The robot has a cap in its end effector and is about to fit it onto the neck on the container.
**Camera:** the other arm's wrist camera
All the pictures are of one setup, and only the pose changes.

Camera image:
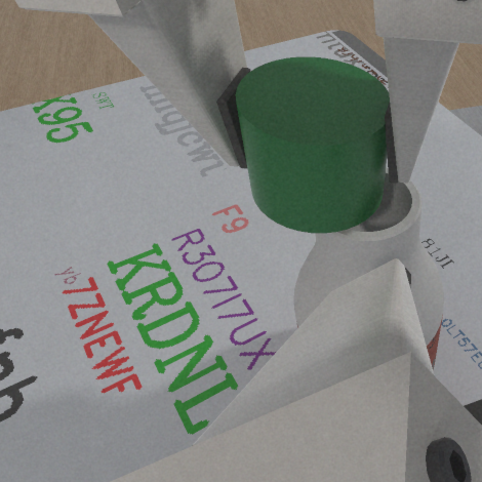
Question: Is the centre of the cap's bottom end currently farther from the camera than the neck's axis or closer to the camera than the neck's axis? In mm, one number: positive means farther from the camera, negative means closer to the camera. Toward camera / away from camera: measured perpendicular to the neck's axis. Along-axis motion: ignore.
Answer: 4
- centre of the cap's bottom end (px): (319, 186)

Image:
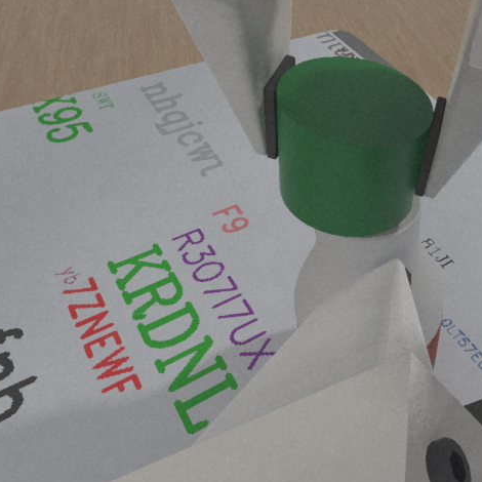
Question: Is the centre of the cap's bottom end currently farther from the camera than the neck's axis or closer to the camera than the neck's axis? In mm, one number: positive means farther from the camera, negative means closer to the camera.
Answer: 0
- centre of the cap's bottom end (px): (347, 189)
